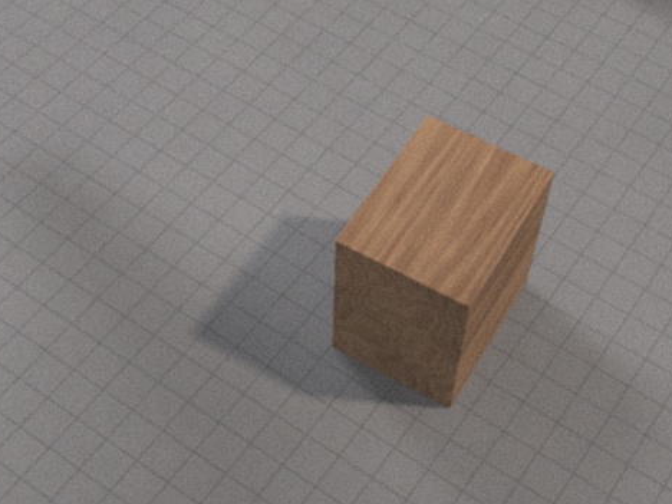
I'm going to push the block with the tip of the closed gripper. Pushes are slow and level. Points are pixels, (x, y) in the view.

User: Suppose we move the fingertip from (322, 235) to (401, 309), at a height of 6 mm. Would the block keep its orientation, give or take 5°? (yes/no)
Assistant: no
